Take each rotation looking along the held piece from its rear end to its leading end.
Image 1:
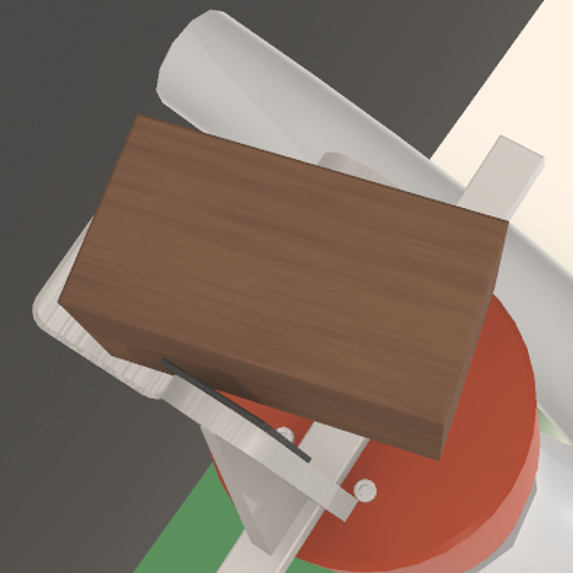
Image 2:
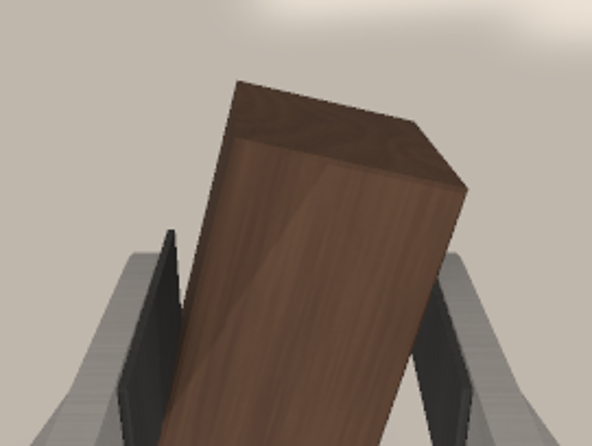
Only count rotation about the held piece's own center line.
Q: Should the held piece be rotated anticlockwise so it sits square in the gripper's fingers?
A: Yes
